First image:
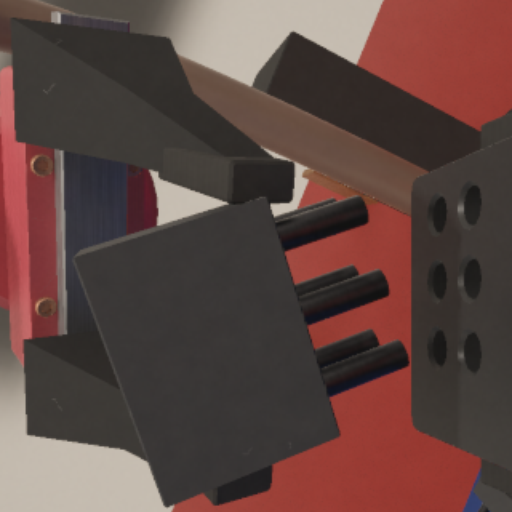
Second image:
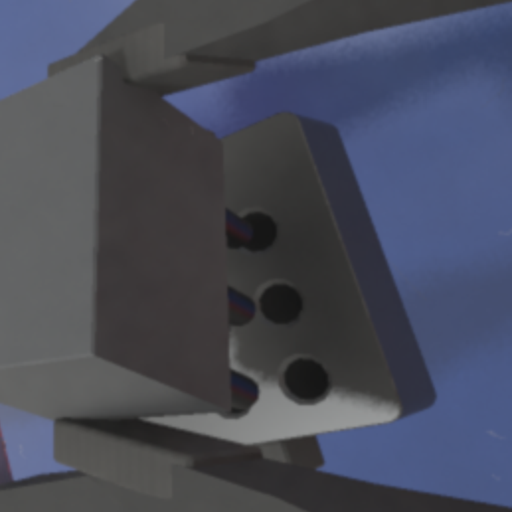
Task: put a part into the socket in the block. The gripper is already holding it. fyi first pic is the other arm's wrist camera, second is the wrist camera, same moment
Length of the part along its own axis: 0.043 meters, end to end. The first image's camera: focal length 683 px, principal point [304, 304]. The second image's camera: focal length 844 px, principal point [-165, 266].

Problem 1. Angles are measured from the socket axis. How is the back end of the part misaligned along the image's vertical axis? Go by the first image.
Tilted down

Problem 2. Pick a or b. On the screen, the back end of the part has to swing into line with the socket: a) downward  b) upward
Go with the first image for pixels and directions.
b

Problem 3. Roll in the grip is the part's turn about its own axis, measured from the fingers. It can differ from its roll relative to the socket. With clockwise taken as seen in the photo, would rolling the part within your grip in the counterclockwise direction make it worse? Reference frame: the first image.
Yes

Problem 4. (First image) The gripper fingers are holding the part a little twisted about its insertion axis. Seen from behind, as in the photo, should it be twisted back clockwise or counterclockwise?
Clockwise

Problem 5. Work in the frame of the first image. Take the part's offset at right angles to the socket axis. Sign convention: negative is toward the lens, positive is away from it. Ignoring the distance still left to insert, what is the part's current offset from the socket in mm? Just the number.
1

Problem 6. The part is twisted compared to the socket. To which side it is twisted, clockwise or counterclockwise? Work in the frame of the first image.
Clockwise

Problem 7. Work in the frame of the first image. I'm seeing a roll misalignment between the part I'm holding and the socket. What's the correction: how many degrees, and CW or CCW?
7° CCW
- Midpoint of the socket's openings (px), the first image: [452, 280]
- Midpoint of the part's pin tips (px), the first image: [368, 279]
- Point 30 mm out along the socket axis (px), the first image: [281, 278]
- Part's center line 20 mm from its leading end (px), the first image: [256, 319]
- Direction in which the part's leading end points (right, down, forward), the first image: [0.92, -0.33, 0.23]
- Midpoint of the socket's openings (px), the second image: [241, 314]
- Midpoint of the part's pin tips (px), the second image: [200, 317]
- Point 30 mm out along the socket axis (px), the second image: [144, 323]
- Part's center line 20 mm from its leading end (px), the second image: [120, 276]
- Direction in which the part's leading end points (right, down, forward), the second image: [0.78, 0.31, 0.54]
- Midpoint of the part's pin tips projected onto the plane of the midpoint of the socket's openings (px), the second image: [245, 312]
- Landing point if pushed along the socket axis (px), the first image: [450, 280]
